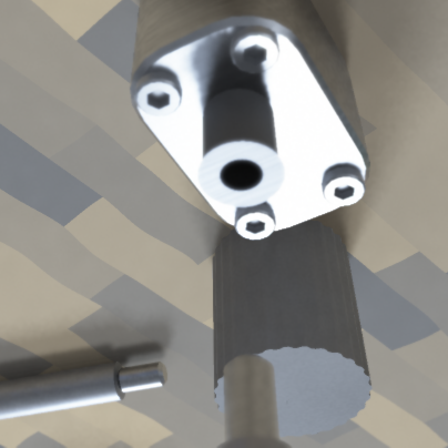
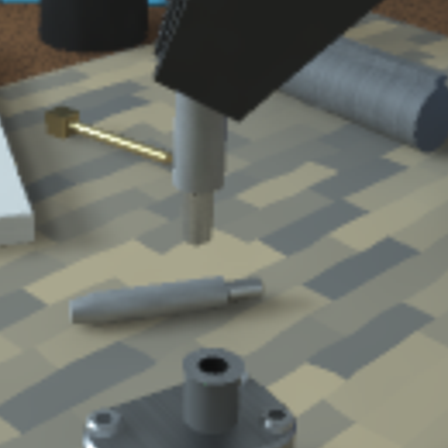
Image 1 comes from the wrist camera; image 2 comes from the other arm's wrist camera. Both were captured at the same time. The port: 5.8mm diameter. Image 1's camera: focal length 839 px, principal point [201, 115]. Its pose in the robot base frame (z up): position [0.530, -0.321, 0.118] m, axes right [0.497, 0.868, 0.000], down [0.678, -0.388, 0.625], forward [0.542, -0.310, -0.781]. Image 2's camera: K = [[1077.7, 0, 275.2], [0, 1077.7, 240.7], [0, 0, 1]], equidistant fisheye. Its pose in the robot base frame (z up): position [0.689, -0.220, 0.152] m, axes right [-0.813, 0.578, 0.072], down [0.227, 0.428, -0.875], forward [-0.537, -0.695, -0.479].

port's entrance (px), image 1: [241, 175]
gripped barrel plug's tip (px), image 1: [248, 364]
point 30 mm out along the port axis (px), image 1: [251, 372]
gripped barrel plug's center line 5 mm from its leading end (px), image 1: [250, 405]
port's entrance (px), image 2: [213, 365]
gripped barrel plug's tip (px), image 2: [196, 240]
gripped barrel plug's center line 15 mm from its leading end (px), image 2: [199, 160]
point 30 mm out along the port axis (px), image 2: [221, 221]
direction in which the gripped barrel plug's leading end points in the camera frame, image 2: [-0.07, 0.87, 0.48]
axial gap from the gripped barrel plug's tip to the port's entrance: 26.3 mm
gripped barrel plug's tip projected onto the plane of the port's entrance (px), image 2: [191, 365]
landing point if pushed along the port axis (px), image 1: [240, 197]
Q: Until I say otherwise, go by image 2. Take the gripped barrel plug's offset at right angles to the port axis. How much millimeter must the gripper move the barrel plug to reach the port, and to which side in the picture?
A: 4.1 mm to the right
